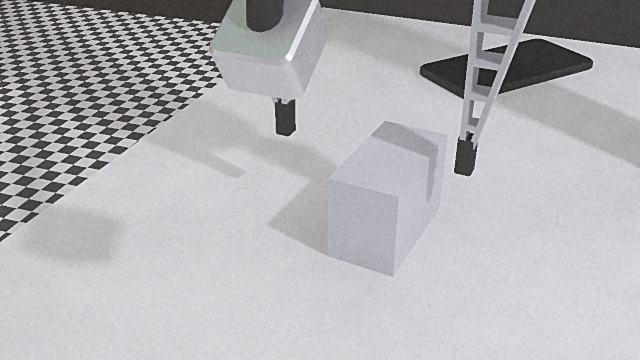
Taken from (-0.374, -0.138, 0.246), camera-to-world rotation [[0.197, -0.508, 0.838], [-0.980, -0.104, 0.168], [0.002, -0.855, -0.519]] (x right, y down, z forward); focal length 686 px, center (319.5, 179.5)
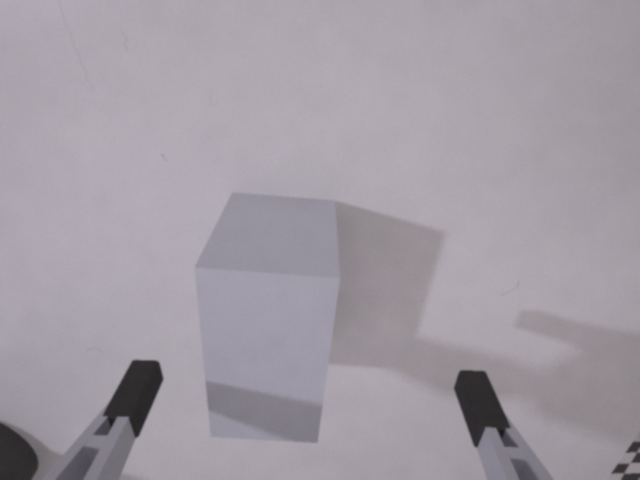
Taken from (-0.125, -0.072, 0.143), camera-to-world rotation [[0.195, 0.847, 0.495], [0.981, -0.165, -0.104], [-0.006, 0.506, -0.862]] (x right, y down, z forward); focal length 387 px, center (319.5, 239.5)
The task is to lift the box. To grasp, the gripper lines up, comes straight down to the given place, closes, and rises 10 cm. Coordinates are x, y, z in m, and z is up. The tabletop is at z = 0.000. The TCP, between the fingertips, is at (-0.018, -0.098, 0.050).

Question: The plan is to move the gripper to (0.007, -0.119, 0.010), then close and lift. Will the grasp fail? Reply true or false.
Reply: false
